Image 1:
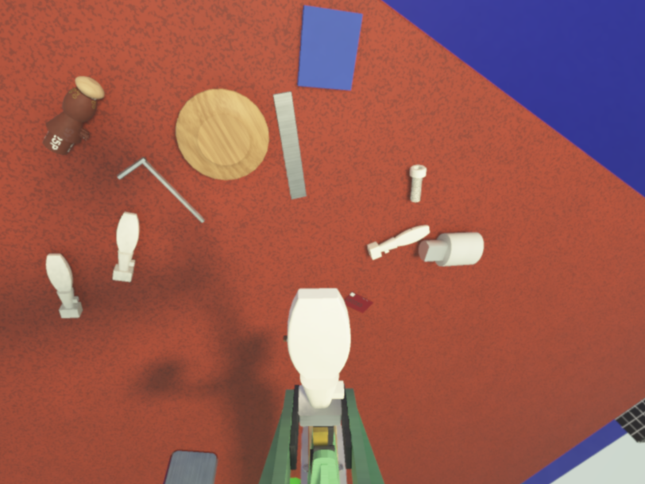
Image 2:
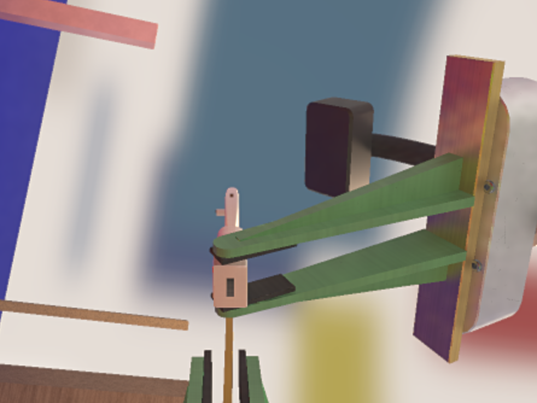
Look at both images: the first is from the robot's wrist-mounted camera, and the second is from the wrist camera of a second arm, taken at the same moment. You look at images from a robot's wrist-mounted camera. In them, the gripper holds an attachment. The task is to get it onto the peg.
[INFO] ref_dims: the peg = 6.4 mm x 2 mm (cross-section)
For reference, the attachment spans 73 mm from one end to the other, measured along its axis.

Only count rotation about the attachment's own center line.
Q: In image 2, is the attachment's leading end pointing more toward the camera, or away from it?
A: toward

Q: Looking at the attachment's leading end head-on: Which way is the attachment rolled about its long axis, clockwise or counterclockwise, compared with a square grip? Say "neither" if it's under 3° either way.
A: neither
